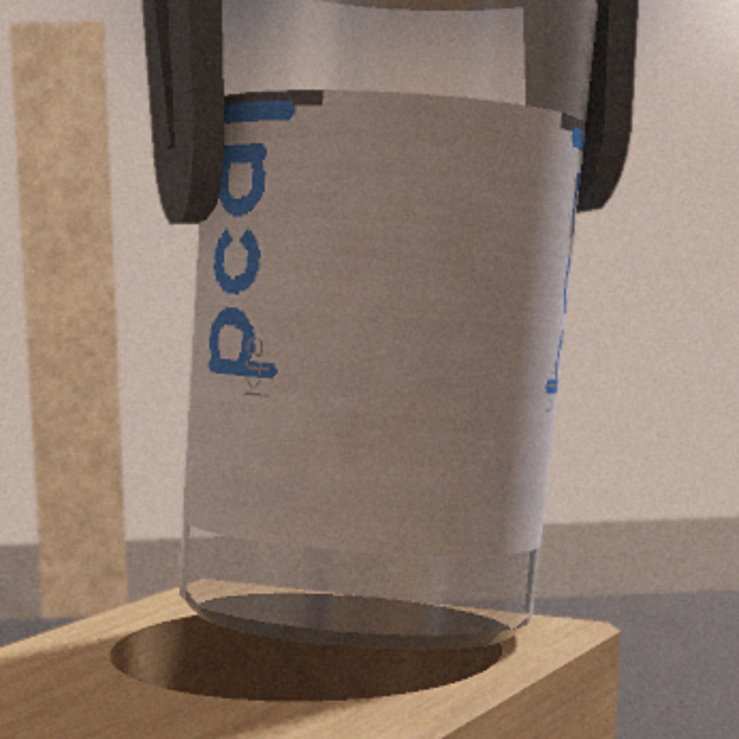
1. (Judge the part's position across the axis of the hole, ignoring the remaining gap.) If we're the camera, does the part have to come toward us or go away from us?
toward us
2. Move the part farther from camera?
No
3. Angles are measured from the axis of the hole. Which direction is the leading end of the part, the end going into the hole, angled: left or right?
left
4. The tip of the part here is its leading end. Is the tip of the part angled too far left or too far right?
Too far left
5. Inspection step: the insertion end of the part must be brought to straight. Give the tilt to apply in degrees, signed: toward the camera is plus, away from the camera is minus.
-4°
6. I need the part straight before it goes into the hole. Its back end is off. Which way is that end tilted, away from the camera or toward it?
Away from the camera.
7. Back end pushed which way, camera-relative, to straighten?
Toward the camera.
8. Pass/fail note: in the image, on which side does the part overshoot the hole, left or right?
Right
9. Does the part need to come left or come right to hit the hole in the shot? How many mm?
Left, 6 mm
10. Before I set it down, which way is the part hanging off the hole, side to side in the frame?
Right
